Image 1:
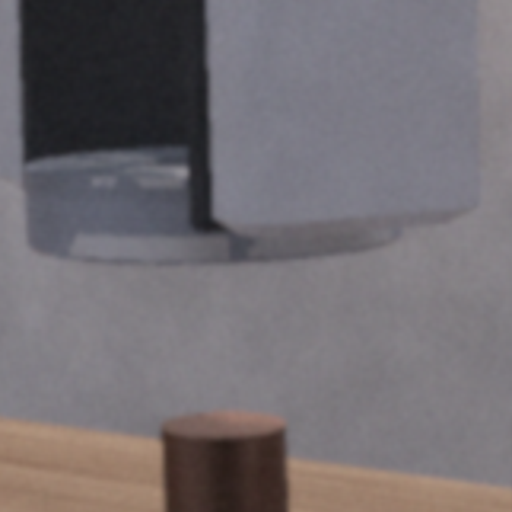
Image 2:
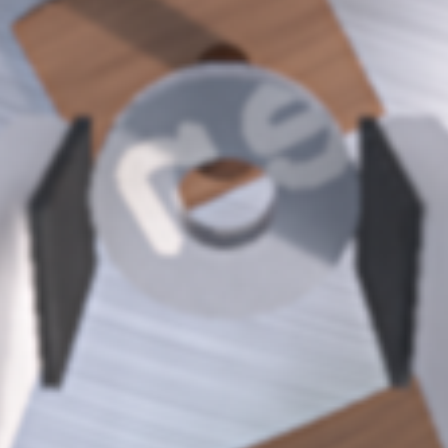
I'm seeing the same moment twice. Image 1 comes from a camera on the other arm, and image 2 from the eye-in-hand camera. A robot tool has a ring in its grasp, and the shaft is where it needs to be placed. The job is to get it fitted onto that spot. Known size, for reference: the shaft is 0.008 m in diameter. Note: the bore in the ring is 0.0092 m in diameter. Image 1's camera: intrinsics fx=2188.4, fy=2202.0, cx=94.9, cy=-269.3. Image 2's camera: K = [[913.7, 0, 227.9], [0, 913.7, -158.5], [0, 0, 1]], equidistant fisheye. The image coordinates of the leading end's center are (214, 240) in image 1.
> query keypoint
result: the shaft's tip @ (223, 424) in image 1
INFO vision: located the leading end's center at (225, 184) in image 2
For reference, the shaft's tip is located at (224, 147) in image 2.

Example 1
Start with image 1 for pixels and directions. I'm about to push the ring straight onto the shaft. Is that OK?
Yes. It's lined up and straight, so push it straight on.
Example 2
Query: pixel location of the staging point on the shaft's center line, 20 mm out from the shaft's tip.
(211, 102)
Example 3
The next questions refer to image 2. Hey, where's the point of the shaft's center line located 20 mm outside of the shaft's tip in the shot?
(224, 221)
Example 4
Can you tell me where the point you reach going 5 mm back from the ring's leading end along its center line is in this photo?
(225, 204)
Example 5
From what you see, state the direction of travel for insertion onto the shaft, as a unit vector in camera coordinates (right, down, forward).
[0.00, 0.00, 1.00]
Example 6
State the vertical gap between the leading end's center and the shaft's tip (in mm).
11 mm
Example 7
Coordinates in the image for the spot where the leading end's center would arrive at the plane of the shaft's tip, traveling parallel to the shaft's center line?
(225, 146)
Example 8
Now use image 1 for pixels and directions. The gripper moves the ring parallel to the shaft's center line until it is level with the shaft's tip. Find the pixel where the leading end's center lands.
(221, 424)
